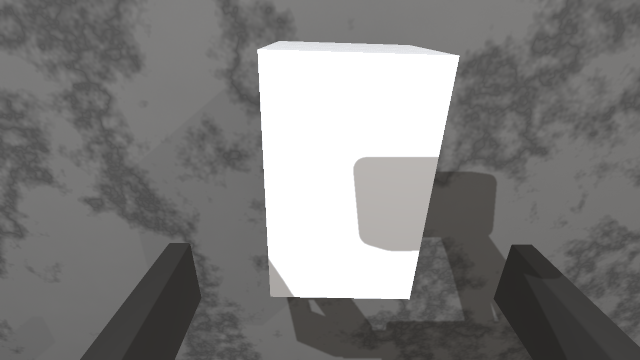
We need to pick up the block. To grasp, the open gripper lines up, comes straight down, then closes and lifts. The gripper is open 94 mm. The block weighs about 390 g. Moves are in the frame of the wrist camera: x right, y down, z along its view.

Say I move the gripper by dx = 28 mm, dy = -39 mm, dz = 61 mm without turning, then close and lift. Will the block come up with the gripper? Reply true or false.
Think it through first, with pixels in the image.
Open fingertips: (299, 158) and (488, 160)
Their height above the table: 25 mm
Way in: a finger hits the block at (294, 218).
Answer: false
